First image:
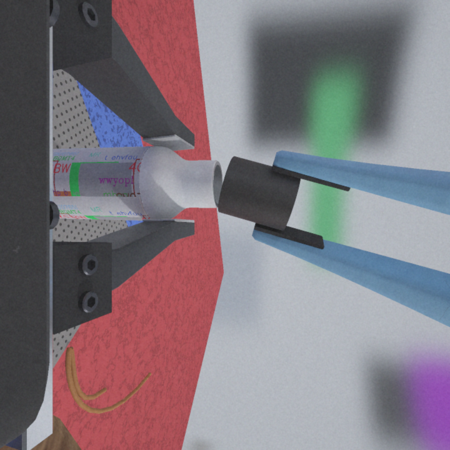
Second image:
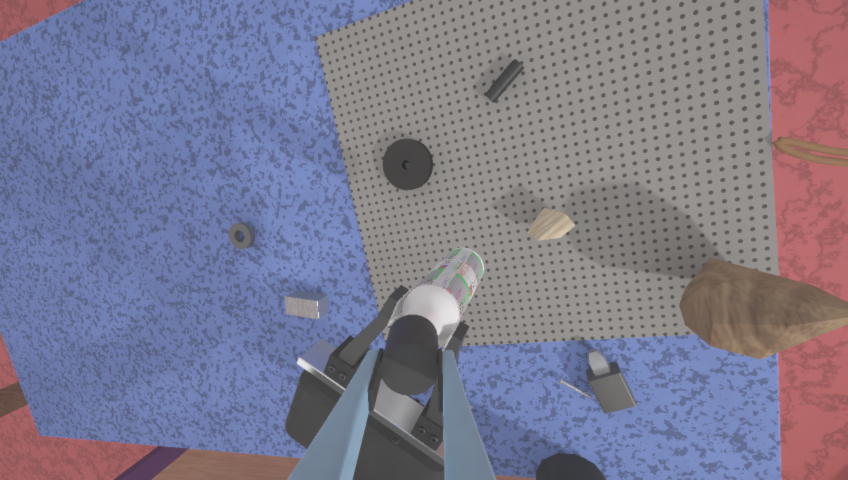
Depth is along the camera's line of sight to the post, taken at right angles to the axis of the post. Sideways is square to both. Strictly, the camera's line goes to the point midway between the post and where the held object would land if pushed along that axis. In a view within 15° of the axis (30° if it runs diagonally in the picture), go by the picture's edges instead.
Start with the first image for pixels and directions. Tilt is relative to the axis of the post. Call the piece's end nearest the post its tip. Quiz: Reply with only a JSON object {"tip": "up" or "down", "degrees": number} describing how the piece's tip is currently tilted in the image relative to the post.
{"tip": "up", "degrees": 15.3}
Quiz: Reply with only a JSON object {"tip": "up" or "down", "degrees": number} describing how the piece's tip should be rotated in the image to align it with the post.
{"tip": "down", "degrees": 15.3}
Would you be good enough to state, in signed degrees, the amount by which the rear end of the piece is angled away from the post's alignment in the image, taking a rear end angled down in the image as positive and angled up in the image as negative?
+15.3°
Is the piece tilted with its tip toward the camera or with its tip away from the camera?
It's tilted 3.9° with its tip toward the camera.
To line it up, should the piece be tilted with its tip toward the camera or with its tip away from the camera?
Tilt it 3.9° with its tip away from the camera.
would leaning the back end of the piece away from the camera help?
no
